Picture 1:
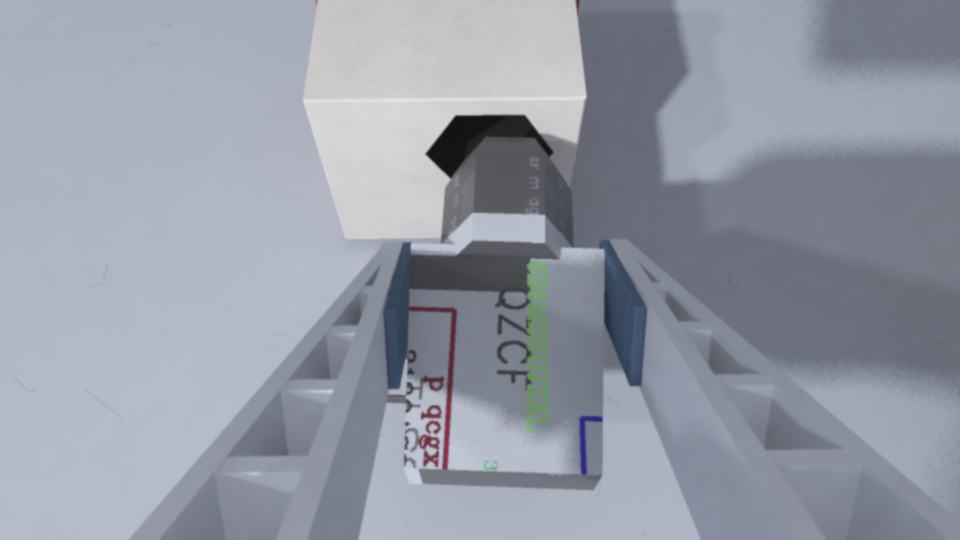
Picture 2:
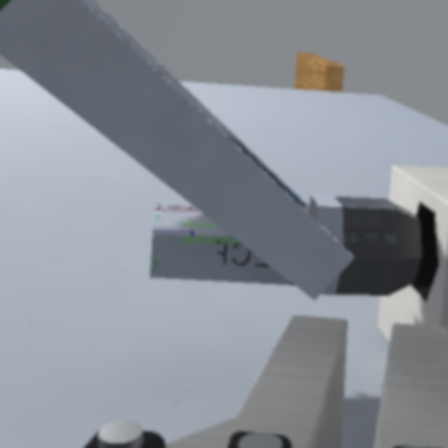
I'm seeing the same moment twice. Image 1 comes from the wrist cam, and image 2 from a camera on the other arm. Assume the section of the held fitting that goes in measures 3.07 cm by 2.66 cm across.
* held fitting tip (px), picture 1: [508, 163]
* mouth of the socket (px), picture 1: [489, 153]
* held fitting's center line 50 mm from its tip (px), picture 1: [504, 350]
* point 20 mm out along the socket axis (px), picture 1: [491, 218]
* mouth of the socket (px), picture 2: [423, 250]
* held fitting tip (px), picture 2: [412, 247]
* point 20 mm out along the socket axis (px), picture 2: [361, 249]
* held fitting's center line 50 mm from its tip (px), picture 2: [247, 241]
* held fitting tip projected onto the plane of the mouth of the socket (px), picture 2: [428, 247]
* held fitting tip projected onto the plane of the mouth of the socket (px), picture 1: [508, 147]
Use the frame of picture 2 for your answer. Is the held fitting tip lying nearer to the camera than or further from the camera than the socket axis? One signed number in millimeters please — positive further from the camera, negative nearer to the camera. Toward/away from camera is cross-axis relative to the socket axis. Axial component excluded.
-5.1
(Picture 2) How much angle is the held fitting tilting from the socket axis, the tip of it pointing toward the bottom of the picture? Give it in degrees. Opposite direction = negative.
+1
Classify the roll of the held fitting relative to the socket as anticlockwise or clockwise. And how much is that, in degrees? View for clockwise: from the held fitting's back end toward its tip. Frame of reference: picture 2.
0°
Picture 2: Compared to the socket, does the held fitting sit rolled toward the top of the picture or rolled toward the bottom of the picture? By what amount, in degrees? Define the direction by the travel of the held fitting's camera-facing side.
0°
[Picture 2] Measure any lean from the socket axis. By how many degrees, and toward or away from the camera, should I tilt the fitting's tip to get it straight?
3 degrees, away from the camera.
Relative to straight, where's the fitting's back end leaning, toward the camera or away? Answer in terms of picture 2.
It's leaning away from the camera.
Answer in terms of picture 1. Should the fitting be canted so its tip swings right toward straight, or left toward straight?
Left
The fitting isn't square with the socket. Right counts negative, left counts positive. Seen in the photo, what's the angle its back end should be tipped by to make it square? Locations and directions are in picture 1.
-3°
